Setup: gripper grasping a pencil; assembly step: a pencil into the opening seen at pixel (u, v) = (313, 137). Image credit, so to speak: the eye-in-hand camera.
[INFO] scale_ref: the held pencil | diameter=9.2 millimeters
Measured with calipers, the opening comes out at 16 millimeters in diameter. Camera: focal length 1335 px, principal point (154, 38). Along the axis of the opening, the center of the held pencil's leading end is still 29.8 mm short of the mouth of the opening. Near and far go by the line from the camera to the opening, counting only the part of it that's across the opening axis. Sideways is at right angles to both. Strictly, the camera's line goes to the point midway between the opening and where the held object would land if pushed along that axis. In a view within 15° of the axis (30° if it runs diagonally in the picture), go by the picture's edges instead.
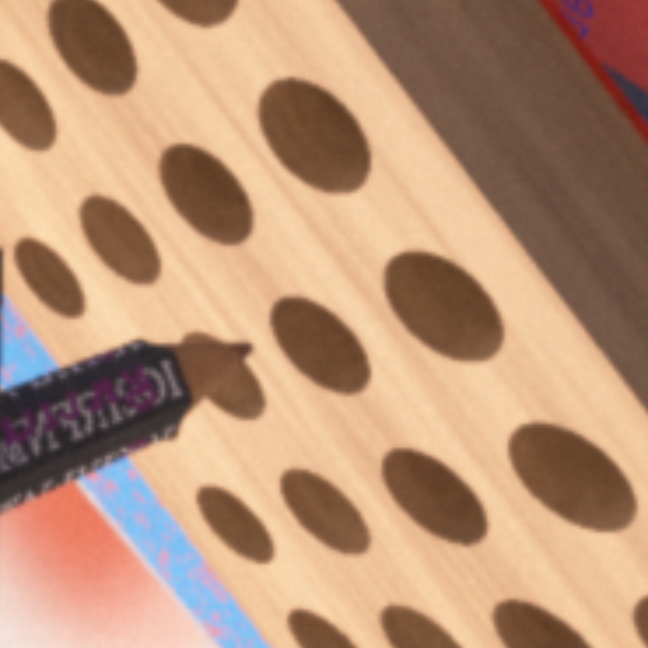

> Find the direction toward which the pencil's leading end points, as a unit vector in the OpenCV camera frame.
[0.72, -0.12, 0.68]

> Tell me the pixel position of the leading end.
(250, 346)

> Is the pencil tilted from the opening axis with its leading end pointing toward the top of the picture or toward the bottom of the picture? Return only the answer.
Down

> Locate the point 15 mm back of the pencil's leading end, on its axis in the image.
(139, 393)

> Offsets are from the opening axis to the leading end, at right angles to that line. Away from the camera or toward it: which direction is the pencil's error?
Toward the camera.

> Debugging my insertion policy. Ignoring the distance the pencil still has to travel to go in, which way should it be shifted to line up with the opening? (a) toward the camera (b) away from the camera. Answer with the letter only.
b

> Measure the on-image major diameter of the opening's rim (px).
138

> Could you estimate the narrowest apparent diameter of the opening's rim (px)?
87

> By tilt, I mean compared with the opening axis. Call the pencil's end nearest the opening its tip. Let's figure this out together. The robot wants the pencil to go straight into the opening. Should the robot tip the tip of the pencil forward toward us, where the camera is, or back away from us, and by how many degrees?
Forward toward us, 14 degrees.

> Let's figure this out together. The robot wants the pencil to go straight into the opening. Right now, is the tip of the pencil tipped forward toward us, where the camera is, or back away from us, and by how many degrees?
Back away from us, 14 degrees.
